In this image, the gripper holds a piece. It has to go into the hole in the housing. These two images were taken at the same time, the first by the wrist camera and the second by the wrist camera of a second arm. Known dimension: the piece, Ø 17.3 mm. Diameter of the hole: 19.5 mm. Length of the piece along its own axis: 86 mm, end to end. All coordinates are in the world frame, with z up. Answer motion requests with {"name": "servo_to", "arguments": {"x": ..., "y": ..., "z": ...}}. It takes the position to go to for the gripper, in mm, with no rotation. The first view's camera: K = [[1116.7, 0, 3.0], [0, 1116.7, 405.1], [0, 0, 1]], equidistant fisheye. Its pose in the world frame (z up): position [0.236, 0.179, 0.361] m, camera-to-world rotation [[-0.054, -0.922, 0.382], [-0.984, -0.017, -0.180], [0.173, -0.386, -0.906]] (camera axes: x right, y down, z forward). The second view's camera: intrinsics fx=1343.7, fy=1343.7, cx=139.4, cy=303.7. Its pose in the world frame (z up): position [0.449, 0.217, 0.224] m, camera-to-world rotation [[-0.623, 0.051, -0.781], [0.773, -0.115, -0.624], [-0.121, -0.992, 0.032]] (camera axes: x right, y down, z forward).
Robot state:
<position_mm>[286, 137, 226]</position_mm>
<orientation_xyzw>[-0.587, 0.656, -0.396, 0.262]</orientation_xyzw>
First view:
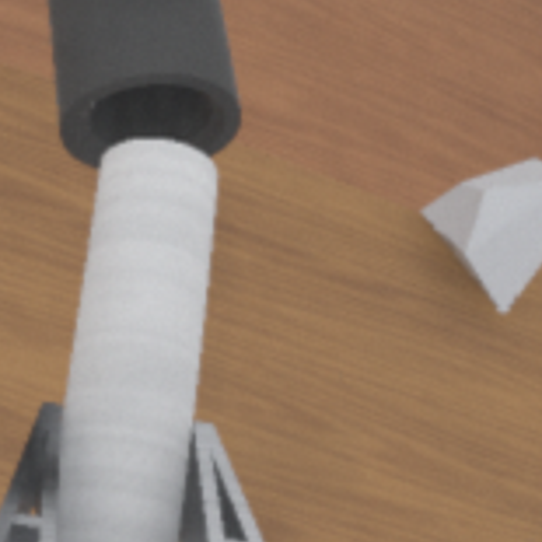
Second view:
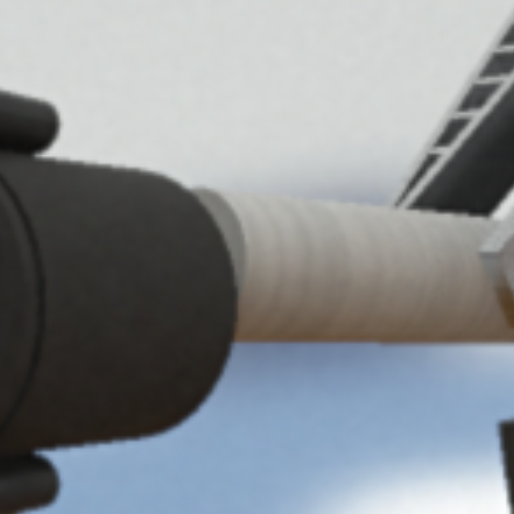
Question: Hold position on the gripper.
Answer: {"name": "servo_to", "arguments": {"x": 286, "y": 137, "z": 226}}
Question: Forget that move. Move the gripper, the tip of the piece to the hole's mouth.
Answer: {"name": "servo_to", "arguments": {"x": 297, "y": 136, "z": 222}}
